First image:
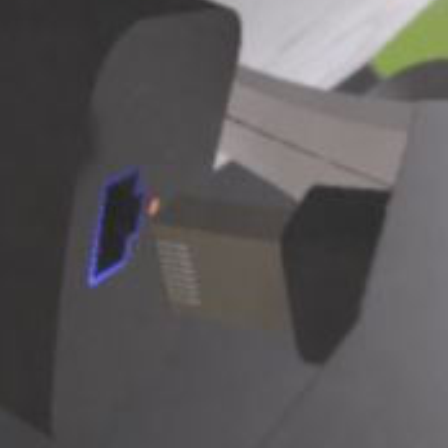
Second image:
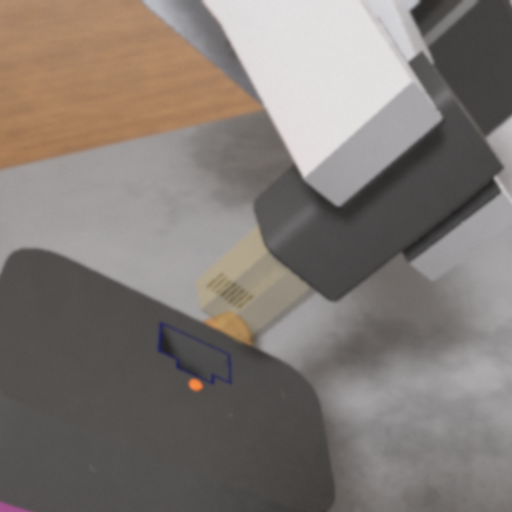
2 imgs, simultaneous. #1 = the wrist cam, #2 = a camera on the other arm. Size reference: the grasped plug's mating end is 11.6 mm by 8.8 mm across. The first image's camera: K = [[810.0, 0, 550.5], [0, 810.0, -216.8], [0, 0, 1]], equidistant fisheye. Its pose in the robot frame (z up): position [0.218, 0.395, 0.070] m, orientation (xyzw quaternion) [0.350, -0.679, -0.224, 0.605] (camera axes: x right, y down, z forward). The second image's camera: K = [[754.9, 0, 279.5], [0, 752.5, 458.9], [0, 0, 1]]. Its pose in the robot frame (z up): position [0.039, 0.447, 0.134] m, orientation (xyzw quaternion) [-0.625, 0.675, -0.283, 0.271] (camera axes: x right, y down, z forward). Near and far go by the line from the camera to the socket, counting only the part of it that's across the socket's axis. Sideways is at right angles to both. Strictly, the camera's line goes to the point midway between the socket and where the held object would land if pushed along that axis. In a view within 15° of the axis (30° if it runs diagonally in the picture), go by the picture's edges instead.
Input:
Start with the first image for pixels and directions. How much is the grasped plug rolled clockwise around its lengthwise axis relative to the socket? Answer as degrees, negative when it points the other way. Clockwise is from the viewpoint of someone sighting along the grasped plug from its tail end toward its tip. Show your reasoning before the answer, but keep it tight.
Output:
Across its tip, its midline runs from (162, 207) to (180, 296)
Matched to the socket, that would run from (167, 203) to (176, 300)
So it's rolled about 12° anticlockwise
Answer: -12
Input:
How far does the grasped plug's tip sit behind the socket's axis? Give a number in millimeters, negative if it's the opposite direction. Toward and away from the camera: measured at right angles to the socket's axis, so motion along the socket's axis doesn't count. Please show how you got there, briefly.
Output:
The first image: tip at (171, 253), socket at (115, 225)
The second image: tip at (223, 313), socket at (195, 353)
Let g be the gap along the axis, d the offset away from the first image's camera, and s the offset downward in the first image
s ≈ 0.1 mm
In the first image it looks 6.6 mm out along the axis: 0.92 g + 0.4 d = 6.6
In the second image it looks 7.7 mm out along the axis: 0.86 g - 0.51 d + 0.1 s = 7.7
Solving: g = 7.9 mm, d = -1.7 mm
Answer: -1.7
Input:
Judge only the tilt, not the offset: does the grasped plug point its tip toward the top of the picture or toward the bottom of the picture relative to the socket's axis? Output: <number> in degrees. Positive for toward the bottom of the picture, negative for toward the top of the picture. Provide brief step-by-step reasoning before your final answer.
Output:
Tip at (171, 253)
20 mm back along its center line: (352, 278)
If it were straight, that would be at (347, 323)
The difference has a component of 43.2 px toward the top of the picture
At about 9.25 px/mm, that's 43.2 / 9.25 = 4.7 mm
Its tail end leans asin(4.7 / 20) = 14° that way, so its tip points toward the bottom of the picture
Answer: 14
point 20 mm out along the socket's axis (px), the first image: (278, 296)
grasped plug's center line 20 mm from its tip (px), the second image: (318, 233)
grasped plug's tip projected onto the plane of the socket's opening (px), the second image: (199, 349)
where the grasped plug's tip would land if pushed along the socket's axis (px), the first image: (109, 223)
